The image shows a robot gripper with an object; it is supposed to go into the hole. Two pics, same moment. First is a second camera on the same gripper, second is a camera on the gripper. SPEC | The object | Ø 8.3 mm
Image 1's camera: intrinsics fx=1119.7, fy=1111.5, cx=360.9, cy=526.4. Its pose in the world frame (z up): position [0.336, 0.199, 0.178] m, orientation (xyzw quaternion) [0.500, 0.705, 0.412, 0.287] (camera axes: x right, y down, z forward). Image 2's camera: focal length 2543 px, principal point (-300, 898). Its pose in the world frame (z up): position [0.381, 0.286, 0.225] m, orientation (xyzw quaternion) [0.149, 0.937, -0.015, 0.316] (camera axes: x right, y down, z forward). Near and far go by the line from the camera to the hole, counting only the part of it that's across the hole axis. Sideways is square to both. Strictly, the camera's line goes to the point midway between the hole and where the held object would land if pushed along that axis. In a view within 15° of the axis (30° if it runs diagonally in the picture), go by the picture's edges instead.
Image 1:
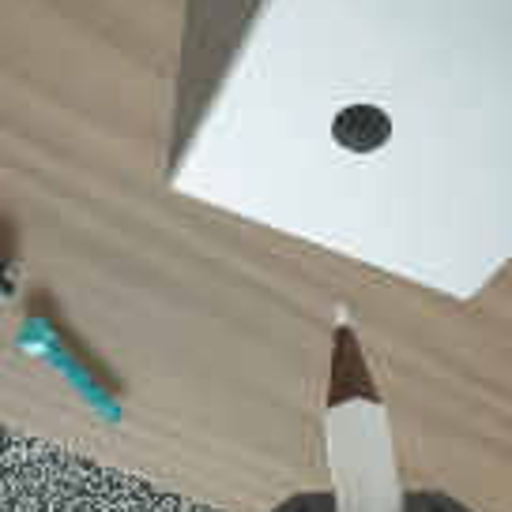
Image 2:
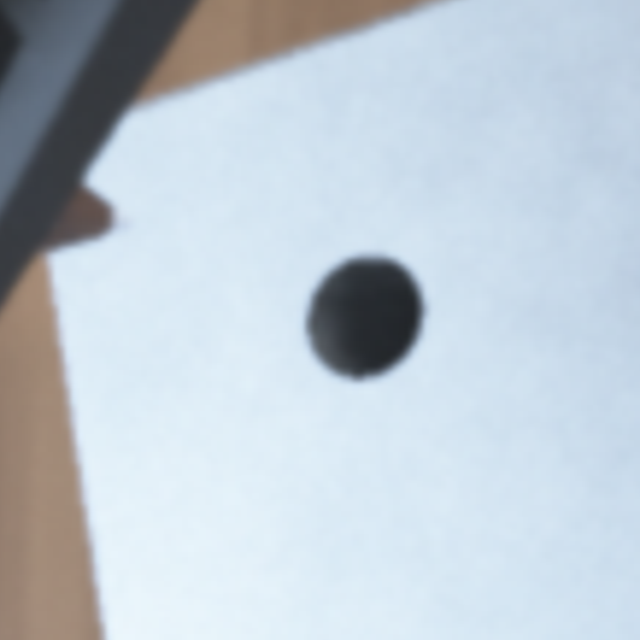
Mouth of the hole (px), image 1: (361, 128)
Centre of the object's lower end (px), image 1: (340, 304)
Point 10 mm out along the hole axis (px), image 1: (362, 178)
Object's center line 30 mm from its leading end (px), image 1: (366, 500)
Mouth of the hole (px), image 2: (364, 317)
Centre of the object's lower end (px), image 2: (127, 224)
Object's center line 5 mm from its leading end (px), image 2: (93, 218)
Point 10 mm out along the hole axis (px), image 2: (307, 300)
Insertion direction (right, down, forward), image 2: [0.60, -0.07, 0.80]
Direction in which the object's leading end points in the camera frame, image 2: [0.54, -0.15, 0.83]
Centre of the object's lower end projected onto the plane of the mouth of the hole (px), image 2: (336, 290)
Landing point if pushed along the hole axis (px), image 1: (340, 130)
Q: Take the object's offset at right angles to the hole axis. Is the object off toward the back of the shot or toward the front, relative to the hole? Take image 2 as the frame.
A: Toward the back
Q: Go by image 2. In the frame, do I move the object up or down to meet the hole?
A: down
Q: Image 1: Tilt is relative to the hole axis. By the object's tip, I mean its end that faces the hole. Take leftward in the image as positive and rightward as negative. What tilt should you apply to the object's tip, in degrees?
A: -6°
